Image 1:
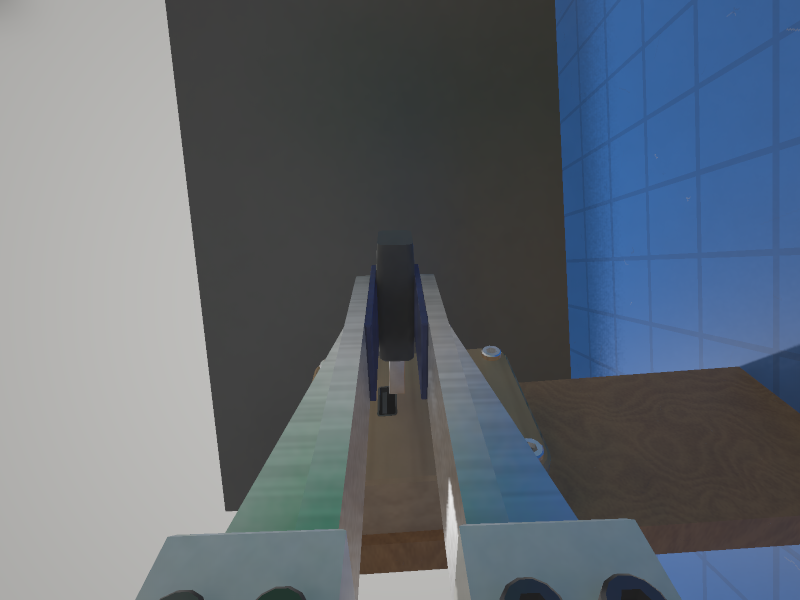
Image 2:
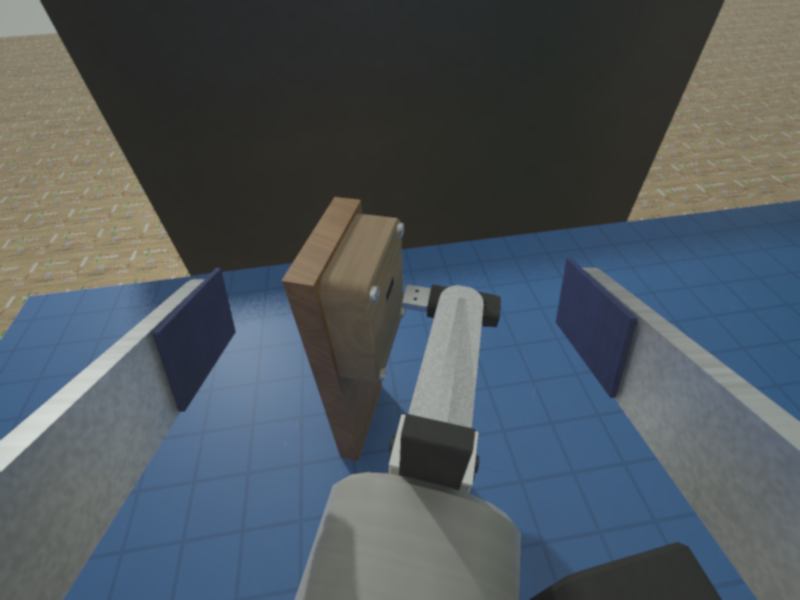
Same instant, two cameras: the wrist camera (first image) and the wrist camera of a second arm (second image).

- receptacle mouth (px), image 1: (387, 400)
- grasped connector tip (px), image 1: (397, 381)
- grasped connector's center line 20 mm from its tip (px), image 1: (396, 323)
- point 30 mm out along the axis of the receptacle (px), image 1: (377, 316)
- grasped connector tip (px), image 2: (404, 296)
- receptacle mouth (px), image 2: (390, 289)
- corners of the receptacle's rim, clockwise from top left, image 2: (393, 276), (393, 283), (386, 301), (386, 294)
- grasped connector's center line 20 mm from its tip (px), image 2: (445, 303)
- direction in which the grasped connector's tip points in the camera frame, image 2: [-0.98, -0.16, 0.11]
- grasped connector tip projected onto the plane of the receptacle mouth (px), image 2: (390, 294)
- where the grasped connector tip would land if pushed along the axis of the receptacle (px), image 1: (398, 399)
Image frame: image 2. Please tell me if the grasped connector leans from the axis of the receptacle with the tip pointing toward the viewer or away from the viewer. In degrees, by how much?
5 deg toward
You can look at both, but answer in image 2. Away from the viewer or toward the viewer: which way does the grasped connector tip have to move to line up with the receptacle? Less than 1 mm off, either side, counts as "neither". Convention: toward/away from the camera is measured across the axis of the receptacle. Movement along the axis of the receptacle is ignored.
toward
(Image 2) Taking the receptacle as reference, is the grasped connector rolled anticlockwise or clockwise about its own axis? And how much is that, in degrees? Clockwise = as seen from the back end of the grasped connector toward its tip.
0 deg
